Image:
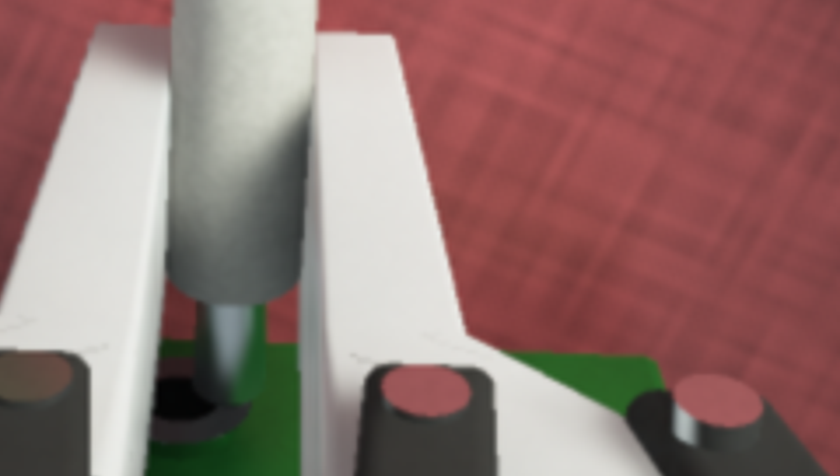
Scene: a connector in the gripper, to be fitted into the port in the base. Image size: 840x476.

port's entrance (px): (180, 399)
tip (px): (228, 391)
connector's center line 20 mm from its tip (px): (238, 159)
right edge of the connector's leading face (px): (253, 391)
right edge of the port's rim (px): (219, 400)
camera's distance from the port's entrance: 16.0 cm
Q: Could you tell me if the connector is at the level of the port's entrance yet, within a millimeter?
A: yes
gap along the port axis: 0.2 mm
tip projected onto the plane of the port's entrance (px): (228, 394)
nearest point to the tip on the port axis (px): (180, 396)
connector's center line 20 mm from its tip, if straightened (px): (240, 153)
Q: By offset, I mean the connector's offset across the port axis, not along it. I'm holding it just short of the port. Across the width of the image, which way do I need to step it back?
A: To the left.
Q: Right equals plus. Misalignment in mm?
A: 3.7 mm
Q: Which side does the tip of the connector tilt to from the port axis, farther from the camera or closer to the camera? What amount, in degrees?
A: 3 deg farther
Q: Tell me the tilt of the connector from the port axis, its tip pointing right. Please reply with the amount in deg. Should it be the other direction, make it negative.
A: 0
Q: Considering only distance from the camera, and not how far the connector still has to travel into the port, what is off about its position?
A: It is too far from the camera
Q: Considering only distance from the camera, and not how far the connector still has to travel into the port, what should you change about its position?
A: Move it closer to the camera
